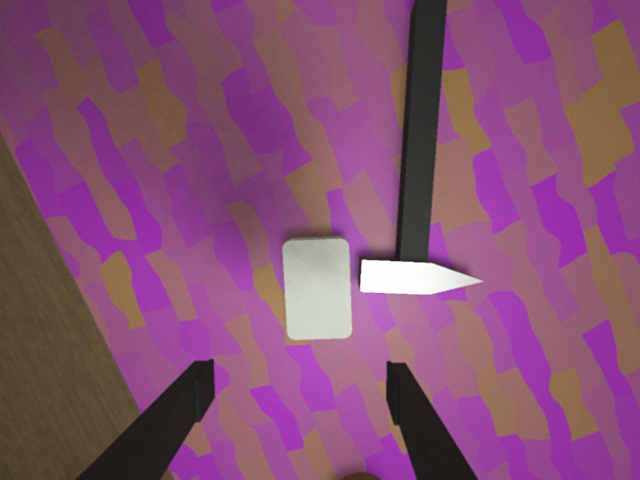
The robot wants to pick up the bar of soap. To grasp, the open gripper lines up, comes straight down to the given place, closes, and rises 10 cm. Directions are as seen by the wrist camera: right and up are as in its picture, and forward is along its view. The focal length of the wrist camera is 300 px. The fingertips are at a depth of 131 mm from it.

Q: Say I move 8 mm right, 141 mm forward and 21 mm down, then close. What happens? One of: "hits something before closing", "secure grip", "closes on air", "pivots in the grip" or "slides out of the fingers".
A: secure grip
